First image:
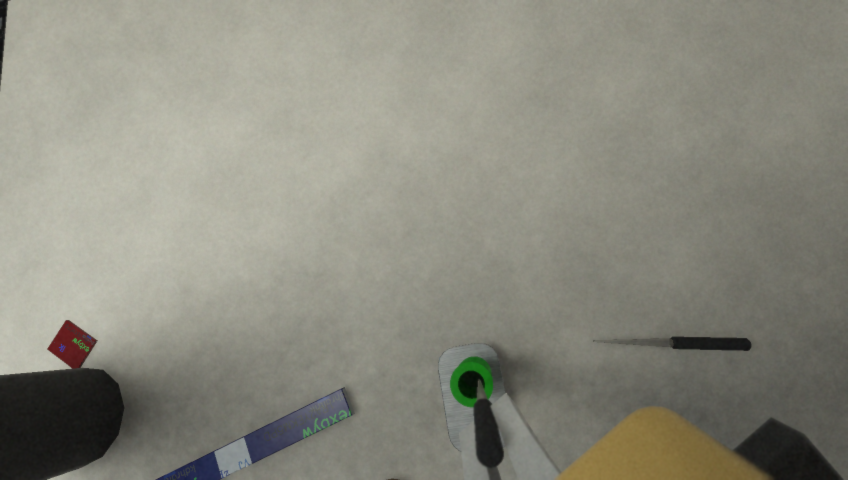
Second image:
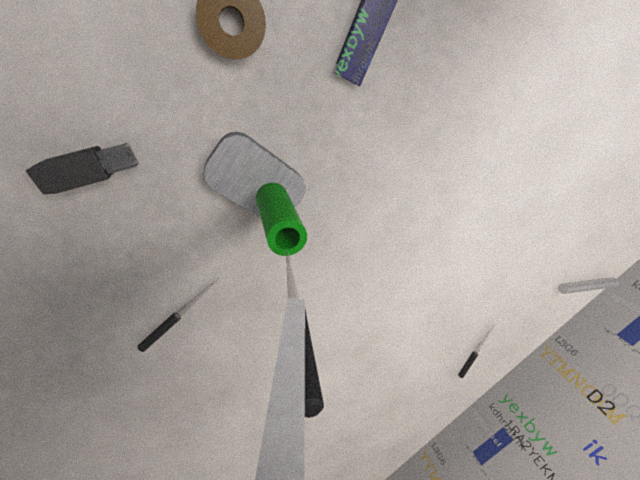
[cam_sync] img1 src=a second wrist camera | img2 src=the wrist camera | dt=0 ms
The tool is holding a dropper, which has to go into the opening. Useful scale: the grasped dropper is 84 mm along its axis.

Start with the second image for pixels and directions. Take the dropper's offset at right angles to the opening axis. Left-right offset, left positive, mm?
2.5 mm

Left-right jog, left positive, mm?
-2.5 mm

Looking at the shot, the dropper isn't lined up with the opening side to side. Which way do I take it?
Right

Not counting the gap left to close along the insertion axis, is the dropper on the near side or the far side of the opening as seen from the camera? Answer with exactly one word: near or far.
far

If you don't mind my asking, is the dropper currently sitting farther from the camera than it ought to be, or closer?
farther

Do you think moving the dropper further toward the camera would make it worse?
No

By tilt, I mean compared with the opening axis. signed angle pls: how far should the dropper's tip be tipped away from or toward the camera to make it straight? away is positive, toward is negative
-4°

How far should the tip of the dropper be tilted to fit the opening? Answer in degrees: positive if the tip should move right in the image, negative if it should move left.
-5°

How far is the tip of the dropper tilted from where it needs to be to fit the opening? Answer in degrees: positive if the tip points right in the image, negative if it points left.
+5°

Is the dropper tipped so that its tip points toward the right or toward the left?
Its tip points toward the right.
